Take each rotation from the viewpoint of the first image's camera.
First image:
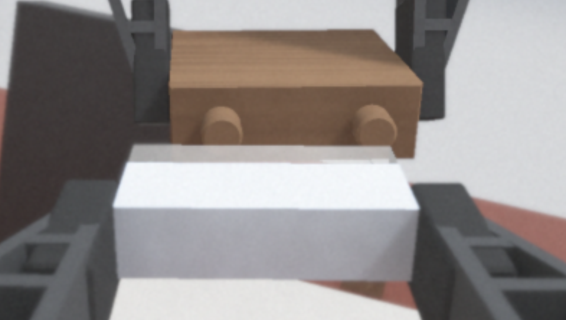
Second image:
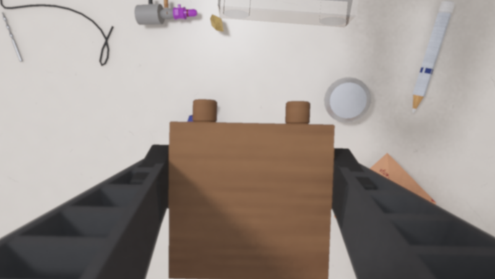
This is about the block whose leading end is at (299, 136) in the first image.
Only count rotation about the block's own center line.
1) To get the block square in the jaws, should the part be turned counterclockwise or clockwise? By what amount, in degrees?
0°

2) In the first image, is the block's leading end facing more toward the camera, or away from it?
toward
